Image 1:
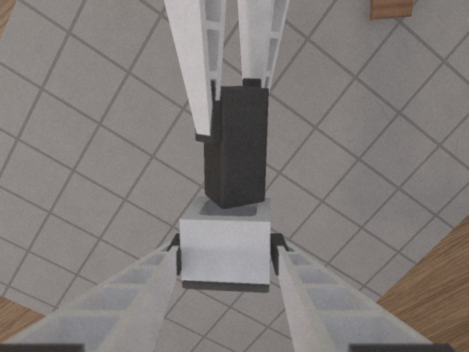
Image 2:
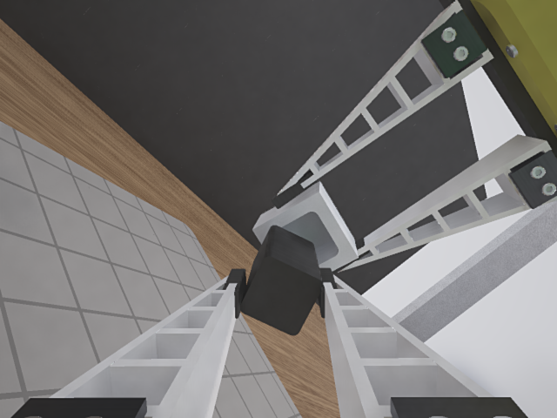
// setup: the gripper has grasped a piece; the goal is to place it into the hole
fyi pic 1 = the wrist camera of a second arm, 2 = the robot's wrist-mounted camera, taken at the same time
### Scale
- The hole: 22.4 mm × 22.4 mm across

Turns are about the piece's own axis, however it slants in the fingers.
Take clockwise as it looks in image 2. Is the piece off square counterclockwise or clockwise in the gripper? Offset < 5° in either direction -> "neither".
clockwise
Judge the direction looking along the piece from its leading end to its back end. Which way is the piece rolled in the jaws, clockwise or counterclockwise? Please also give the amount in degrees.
27° counterclockwise
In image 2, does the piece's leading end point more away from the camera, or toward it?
away
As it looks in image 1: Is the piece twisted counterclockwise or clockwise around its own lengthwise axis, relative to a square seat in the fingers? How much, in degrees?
27° clockwise
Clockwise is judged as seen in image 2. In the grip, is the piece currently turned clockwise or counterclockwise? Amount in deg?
27° clockwise
